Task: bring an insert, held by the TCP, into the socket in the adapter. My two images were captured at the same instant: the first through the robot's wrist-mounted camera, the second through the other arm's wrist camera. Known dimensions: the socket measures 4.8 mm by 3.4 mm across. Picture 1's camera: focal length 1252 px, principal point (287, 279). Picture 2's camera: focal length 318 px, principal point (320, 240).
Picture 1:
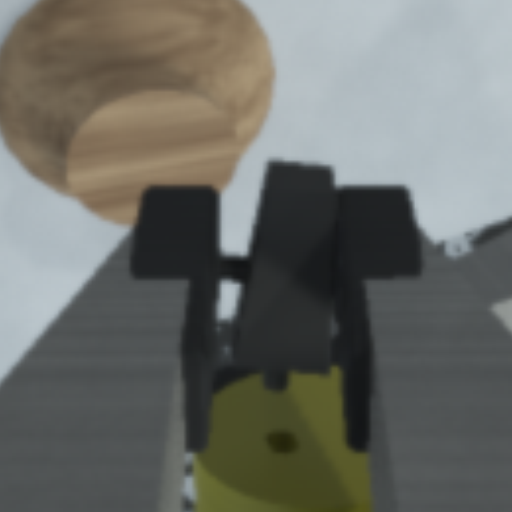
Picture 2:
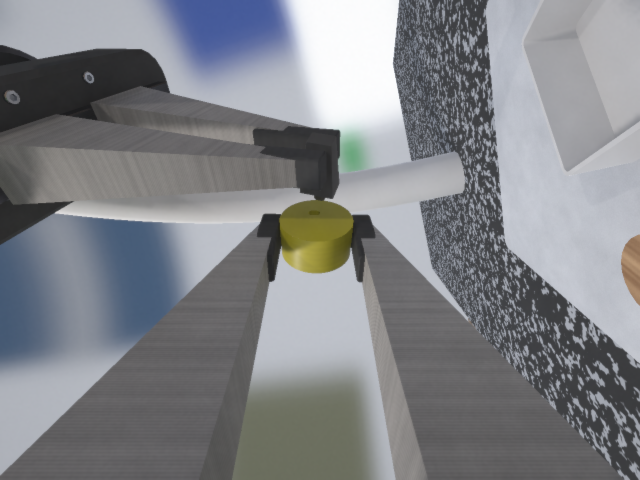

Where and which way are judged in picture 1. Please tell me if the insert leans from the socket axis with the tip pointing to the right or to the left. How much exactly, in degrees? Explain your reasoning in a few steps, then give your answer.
Tip at (275, 382)
20 mm back along its center line: (295, 222)
If it were straight, that would be at (272, 225)
The difference has a component of 23.1 px to the right
At about 9.23 px/mm, that's 23.1 / 9.23 = 2.5 mm
Its tail end leans asin(2.5 / 20) = 7° that way, so its tip points to the left
So: Left, 7°

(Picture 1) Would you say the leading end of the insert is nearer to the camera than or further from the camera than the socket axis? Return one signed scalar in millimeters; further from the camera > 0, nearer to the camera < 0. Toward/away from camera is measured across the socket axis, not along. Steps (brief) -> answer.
Picture 1: tip at (275, 382), socket at (282, 441)
Picture 2: tip at (319, 198), socket at (314, 212)
Let g be the gap along the axis, d the offset away from picture 1's camera, and s the offset to the right in picture 1
s ≈ -0.7 mm
In picture 1 it looks 6.8 mm out along the axis: 0.82 g + 0.57 d = 6.8
In picture 2 it looks 2.2 mm across the axis (right is positive): 0.96 d - 0.28 s = 2.2
Solving: g = 6.8 mm, d = 2.1 mm
So: 2.1

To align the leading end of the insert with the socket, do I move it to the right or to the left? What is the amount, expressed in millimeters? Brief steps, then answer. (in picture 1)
Tip at (275, 382), socket at (282, 441)
Gap along the axis ≈ 6.9 mm
Pushed straight in, it lands at (276, 432)
Its miss has a component of 5.8 px to the left
Scale that way ≈ 8.53 px/mm
Offset = 5.8 / 8.53 = 0.7 mm
So: Right, 0.7 mm

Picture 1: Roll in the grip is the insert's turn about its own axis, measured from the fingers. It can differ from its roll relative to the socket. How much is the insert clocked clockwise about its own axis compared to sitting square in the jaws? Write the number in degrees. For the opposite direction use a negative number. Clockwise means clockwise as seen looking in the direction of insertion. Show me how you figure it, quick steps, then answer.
Across its tip, its midline runs from (262, 381) to (288, 383)
Square in the fingers, that would run from (262, 381) to (288, 383)
So it's rolled about 0°
So: 0

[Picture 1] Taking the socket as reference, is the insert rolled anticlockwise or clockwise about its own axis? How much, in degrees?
Clockwise, 18°

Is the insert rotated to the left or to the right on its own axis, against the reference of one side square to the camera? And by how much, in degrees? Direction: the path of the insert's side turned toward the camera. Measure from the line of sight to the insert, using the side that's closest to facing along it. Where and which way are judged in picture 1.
Hard to tell from this view: somewhere between 33° left and 9° right. I'd look again from closer, or from another side.

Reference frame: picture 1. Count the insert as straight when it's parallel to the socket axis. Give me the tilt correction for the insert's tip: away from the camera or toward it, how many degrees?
Away from the camera, 2°
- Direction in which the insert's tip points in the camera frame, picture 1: [-0.11, 0.90, 0.42]
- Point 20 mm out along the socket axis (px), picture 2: (314, 167)
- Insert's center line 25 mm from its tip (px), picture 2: (321, 140)
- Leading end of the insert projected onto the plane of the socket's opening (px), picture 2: (319, 212)
